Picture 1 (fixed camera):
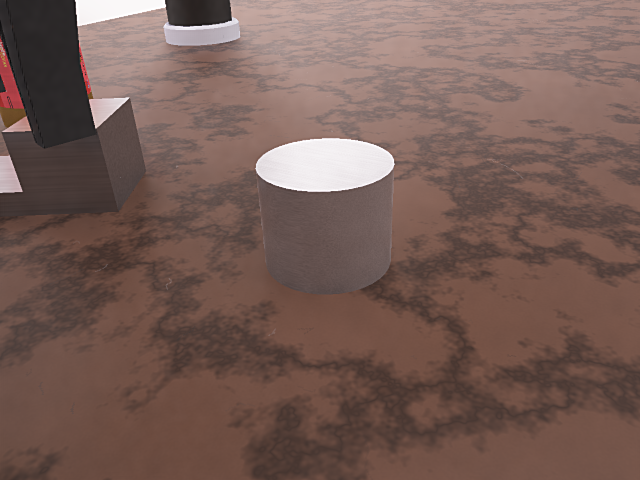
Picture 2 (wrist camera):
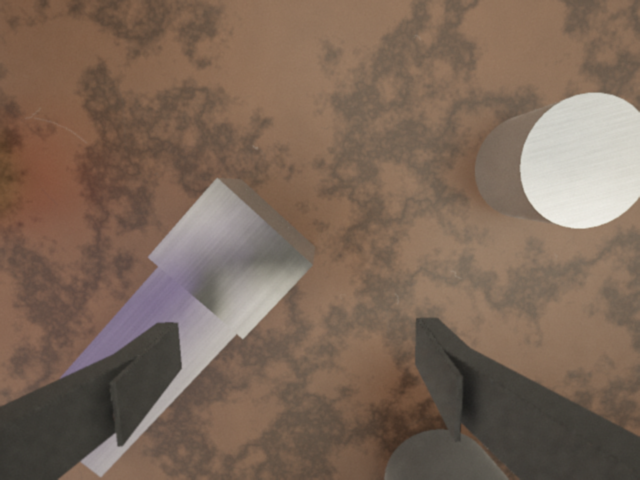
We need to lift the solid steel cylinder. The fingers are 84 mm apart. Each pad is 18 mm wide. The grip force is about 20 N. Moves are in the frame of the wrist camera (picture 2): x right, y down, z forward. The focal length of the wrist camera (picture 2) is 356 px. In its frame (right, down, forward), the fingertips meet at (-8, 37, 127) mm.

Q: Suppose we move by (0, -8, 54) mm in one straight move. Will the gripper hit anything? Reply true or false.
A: true
